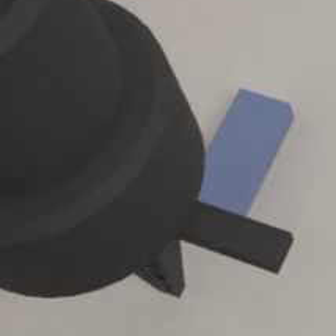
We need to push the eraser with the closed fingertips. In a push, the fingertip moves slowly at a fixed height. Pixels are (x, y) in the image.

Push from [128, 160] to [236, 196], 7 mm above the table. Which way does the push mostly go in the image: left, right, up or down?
right

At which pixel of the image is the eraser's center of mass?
[238, 160]

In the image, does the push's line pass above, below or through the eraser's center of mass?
Below it

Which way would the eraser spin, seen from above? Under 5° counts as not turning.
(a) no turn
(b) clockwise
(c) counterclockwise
c
